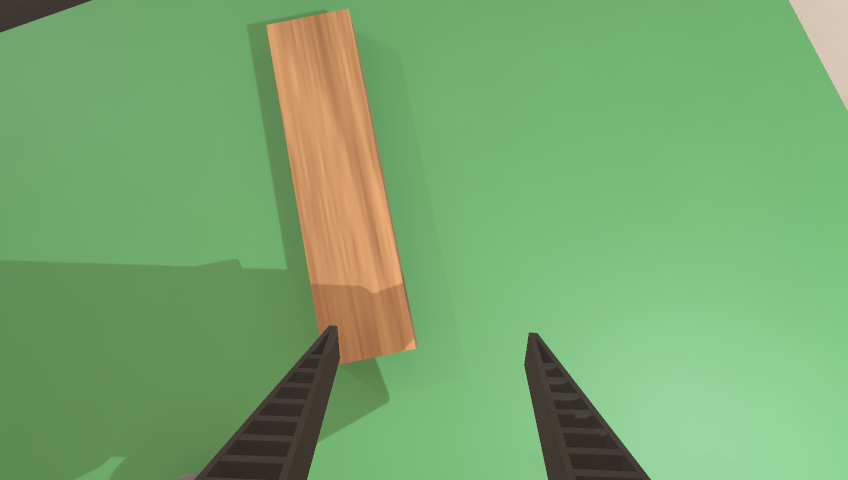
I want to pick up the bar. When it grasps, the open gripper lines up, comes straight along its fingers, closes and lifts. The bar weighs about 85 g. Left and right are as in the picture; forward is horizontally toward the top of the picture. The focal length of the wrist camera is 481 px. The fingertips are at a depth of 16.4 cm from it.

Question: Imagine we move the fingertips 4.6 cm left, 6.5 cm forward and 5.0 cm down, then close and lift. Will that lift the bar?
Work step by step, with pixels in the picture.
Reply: Open fingertips: (264, 191) and (401, 195)
Their height above the table: 2.0 cm
Way in: clear.
The fingers overlap it by 0.6 cm from their tips.
Width at the pads: 4.3 cm
Once gripped, the pads press on it about 15° from head-on.
Weight: about 85 g
Center of mass: (341, 184)
The pads can hold that.
Answer: Yes

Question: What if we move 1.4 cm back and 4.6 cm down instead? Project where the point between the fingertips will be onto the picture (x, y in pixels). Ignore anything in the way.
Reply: (432, 370)

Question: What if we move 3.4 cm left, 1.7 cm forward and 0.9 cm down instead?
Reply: (339, 296)

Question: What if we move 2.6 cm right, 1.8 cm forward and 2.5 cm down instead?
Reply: (498, 294)

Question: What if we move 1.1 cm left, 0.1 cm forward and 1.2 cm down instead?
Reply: (403, 340)

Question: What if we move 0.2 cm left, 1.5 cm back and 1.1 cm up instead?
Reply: (424, 397)

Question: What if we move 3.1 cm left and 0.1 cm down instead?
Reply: (342, 345)

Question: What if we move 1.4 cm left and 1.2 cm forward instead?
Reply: (392, 308)
